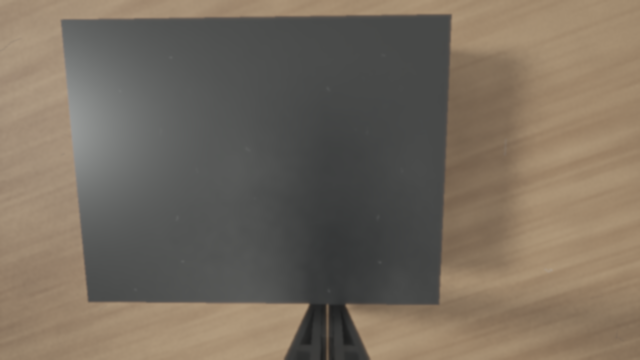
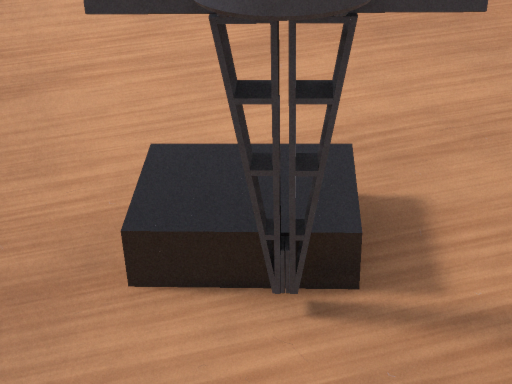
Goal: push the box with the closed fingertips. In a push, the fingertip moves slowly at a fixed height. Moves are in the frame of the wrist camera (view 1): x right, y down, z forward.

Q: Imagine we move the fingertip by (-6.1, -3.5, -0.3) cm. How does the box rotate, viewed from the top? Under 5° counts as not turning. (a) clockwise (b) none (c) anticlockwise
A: a
